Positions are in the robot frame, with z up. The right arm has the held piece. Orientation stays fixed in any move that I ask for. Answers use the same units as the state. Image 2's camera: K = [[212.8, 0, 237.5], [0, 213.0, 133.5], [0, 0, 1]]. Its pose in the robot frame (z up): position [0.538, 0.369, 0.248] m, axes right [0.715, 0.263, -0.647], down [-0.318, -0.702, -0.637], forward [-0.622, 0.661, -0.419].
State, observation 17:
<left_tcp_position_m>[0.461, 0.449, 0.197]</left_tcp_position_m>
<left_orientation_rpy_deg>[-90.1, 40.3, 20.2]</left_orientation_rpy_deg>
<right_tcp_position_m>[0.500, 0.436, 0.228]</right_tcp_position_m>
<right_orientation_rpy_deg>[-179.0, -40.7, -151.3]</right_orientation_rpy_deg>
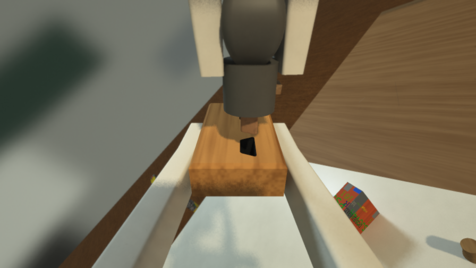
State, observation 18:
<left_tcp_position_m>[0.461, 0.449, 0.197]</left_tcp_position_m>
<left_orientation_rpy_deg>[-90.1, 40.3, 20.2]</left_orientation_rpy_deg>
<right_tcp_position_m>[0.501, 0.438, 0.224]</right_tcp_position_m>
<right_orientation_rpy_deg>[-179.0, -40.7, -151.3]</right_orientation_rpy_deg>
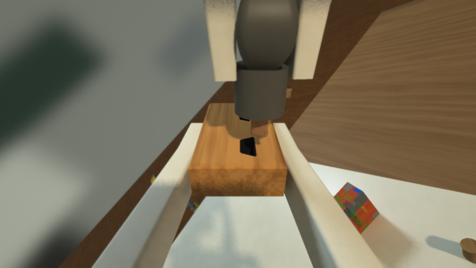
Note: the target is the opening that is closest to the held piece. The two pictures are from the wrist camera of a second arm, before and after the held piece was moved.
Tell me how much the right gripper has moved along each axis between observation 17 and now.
[0.001, 0.002, -0.004]
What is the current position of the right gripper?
[0.501, 0.438, 0.224]
